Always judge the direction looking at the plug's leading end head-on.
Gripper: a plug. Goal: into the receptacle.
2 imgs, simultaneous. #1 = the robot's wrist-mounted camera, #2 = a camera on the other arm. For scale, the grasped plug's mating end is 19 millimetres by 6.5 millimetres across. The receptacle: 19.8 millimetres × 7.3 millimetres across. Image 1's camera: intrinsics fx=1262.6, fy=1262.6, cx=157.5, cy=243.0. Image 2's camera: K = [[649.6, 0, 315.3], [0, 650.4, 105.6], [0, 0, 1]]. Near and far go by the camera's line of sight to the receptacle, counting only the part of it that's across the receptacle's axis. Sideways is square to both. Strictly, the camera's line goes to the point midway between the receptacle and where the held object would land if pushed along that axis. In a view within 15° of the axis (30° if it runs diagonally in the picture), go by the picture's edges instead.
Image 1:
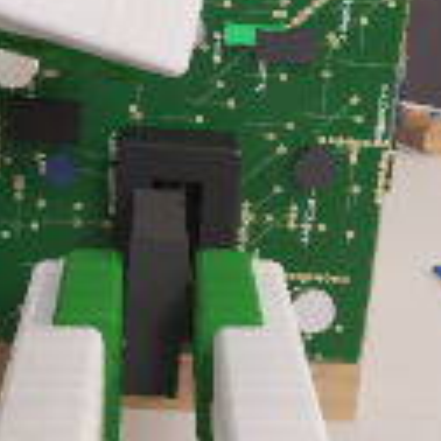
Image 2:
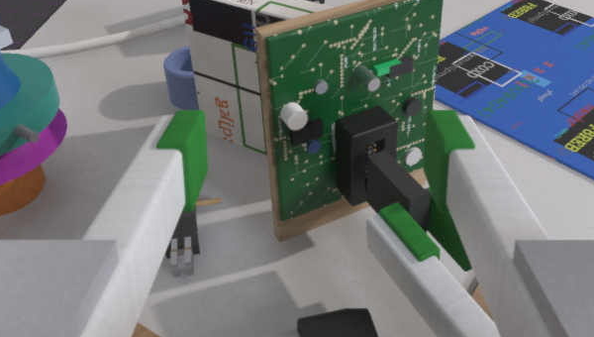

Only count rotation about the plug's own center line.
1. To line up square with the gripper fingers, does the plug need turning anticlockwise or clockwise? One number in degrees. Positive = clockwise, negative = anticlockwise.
4
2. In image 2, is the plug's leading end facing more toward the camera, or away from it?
away
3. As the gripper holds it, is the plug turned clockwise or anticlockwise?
anticlockwise
